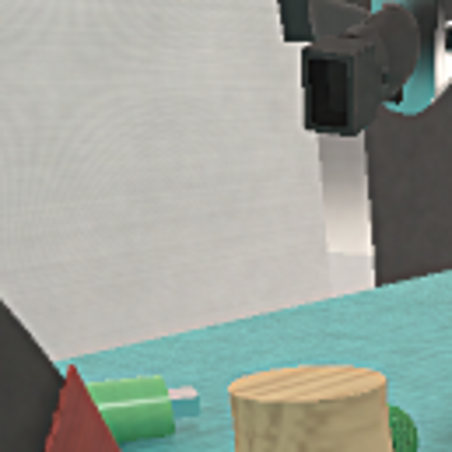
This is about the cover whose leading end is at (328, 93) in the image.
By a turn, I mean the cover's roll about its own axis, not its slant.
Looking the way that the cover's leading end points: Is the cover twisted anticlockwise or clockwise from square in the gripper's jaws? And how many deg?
7° anticlockwise

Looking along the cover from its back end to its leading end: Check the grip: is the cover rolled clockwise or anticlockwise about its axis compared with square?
anticlockwise
